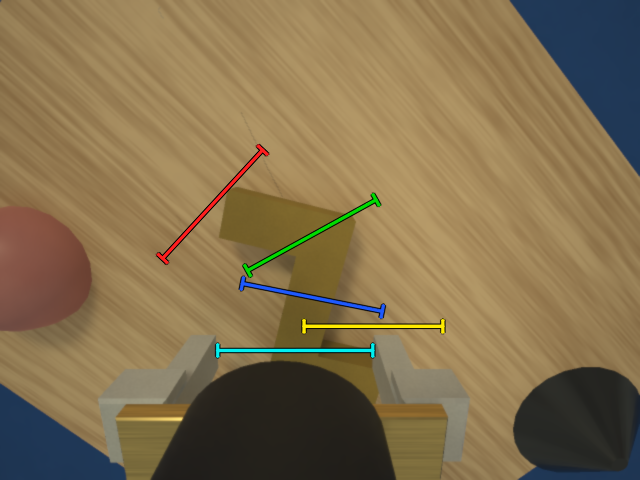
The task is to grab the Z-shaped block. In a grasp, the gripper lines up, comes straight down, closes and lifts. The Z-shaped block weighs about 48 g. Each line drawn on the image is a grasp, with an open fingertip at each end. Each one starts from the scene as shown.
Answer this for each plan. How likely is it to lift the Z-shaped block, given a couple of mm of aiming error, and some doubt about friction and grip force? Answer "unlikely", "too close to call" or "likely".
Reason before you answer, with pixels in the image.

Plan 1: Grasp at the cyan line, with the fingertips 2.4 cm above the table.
Open fingertips: [217, 350] and [372, 350]
Way in: clear.
Between the pads: nothing. They close 0.8 cm short of it.
Answer: unlikely

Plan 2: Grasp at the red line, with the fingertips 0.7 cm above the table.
Open fingertips: [162, 258] and [262, 150]
Way in: clear.
The fingers overlap it by 0.9 cm from their tips.
They meet a corner or a slope.
That's too steep for friction to hold.
Answer: unlikely

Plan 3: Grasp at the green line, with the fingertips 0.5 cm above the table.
Open fingertips: [247, 270] and [375, 199]
Way in: clear.
The fingers overlap it by 1.1 cm from their tips.
Width at the pads: 4.1 cm
Once gripped, the pads press on it about 20° from head-on.
Weight: about 48 g
Center of mass: [307, 301], 3.3 cm horizontally from the middle of where it's gripped
The pads can hold that.
Answer: likely

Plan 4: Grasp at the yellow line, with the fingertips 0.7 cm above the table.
Open fingertips: [304, 326] and [442, 326]
Way in: a finger hits the Z-shaped block at [301, 348].
Answer: unlikely
